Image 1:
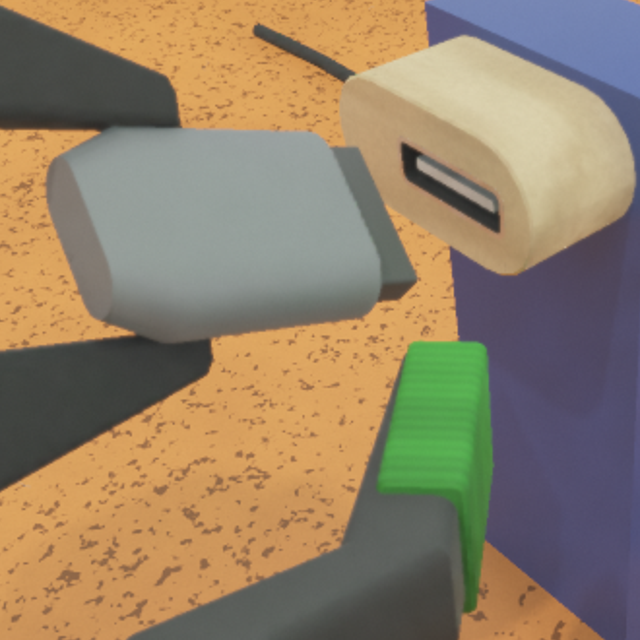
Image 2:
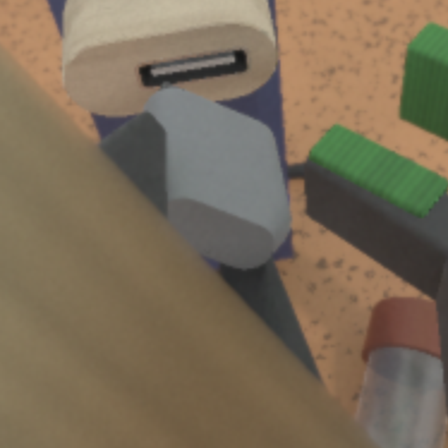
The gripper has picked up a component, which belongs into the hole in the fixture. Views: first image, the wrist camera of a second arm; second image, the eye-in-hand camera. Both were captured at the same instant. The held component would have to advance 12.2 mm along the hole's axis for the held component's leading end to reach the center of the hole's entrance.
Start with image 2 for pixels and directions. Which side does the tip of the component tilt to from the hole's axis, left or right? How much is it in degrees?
2° right
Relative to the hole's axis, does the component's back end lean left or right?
Left
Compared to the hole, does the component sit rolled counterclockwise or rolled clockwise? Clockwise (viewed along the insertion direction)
Clockwise
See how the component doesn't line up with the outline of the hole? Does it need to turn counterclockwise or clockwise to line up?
counterclockwise
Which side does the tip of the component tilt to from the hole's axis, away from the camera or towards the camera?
Away
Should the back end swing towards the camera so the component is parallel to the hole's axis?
No
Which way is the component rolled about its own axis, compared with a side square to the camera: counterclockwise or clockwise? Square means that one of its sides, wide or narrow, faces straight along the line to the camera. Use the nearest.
Clockwise
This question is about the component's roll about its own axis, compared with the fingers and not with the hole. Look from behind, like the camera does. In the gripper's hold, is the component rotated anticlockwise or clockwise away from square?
It's rotated anticlockwise by 28 degrees.
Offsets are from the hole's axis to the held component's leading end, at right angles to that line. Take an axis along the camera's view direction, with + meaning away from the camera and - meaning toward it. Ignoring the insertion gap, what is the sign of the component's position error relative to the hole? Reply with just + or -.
-
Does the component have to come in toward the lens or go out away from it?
out
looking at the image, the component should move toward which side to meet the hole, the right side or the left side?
the left side
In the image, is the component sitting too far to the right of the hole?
Yes
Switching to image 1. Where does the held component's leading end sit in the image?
(378, 222)
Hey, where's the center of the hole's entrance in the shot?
(449, 186)
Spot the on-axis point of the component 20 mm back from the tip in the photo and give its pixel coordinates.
(227, 230)
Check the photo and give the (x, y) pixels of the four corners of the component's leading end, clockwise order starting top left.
(358, 143), (420, 280), (398, 302), (338, 168)
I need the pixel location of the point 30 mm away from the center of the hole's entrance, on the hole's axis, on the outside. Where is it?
(243, 282)
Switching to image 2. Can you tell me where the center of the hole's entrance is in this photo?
(193, 68)
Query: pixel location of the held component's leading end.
(207, 114)
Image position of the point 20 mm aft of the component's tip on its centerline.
(211, 173)
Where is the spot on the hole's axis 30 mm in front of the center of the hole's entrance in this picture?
(208, 200)
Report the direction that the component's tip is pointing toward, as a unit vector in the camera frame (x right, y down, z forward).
[-0.01, -0.54, 0.84]
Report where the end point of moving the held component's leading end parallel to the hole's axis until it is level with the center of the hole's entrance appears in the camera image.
(201, 64)
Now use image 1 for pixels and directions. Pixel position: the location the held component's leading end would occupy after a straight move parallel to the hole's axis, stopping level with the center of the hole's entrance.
(456, 186)
